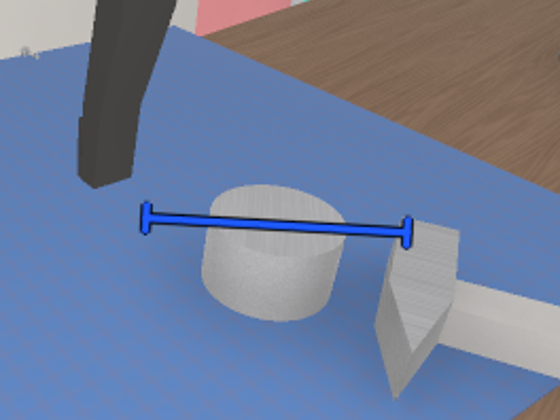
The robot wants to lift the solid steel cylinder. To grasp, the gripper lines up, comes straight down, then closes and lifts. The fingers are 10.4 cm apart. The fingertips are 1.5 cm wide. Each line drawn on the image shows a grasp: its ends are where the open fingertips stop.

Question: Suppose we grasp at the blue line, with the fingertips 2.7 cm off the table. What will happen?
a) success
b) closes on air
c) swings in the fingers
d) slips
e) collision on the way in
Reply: a
